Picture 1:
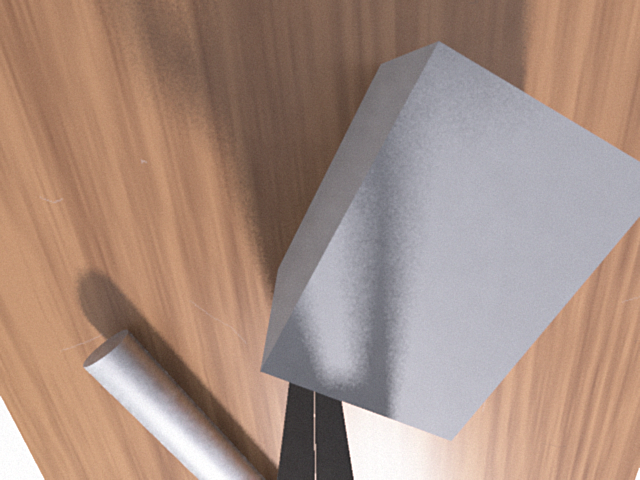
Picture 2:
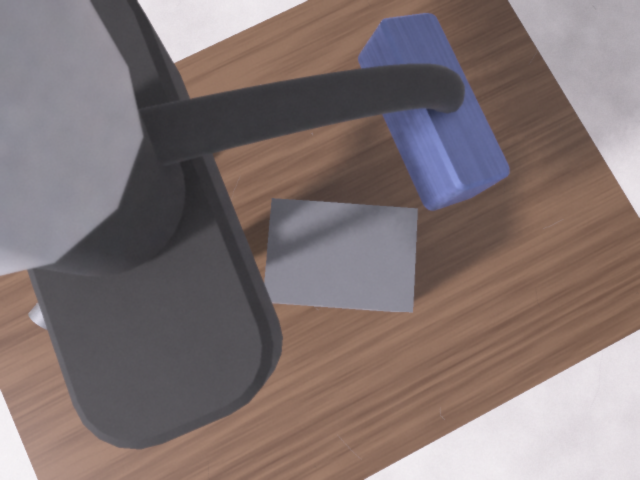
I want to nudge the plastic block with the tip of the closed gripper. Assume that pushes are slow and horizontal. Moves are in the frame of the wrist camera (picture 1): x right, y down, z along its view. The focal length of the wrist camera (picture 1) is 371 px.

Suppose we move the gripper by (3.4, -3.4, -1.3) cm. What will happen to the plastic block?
It slides, and turns counterclockwise by about 25° (seen from above).

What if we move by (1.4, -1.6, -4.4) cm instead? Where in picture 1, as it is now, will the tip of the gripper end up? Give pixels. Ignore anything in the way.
(364, 384)
